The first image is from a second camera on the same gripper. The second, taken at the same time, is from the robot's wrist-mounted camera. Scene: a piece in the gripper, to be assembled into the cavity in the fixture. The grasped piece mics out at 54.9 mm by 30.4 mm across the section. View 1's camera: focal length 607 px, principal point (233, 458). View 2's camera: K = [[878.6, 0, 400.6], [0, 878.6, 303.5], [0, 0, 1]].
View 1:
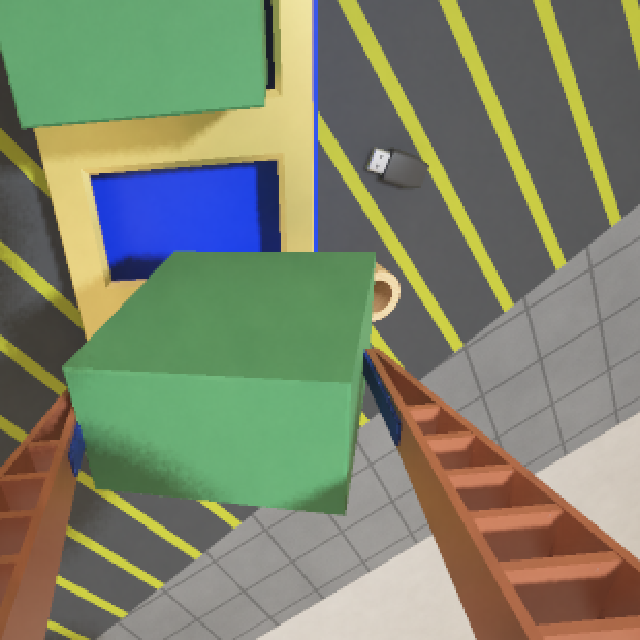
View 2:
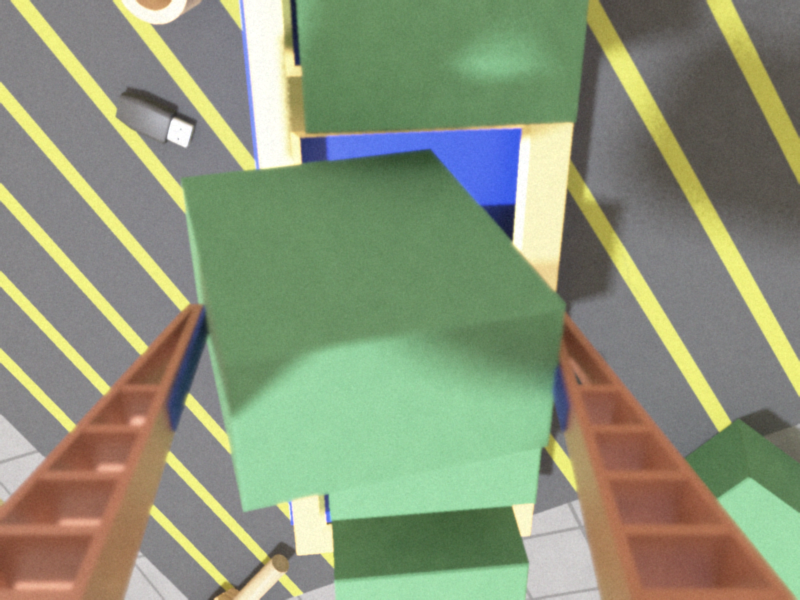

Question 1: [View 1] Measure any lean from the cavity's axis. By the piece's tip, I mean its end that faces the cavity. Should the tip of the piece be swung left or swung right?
It should be swung left.
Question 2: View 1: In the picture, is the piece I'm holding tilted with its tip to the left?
No
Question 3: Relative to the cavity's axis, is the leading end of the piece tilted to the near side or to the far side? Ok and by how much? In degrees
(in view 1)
near side, 2°
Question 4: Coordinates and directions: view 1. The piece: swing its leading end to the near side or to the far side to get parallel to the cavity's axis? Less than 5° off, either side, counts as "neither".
neither
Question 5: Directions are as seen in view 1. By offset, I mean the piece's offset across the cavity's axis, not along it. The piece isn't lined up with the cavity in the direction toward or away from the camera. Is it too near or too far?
Too far
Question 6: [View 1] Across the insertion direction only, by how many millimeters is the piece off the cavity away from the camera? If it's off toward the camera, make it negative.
+5 mm
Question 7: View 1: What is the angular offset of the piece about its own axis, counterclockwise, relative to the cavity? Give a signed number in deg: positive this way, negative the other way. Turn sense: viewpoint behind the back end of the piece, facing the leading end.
0
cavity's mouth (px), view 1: (188, 225)
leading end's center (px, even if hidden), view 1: (273, 304)
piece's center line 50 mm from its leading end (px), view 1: (229, 395)
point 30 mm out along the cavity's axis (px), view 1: (177, 257)
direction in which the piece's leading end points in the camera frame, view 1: [0.24, -0.59, 0.77]
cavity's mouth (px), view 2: (412, 194)
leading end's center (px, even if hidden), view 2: (313, 223)
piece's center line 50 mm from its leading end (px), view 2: (372, 346)
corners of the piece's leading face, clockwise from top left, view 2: (183, 178), (427, 149), (424, 262), (200, 297)
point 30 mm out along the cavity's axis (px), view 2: (426, 246)
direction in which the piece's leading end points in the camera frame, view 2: [-0.30, -0.51, 0.80]
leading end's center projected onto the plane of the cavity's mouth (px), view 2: (309, 157)
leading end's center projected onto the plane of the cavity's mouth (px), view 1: (273, 257)
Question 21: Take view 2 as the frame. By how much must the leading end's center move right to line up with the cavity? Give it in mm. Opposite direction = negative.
25
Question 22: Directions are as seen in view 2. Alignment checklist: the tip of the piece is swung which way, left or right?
left
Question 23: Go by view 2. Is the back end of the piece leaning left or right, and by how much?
Right, 11°
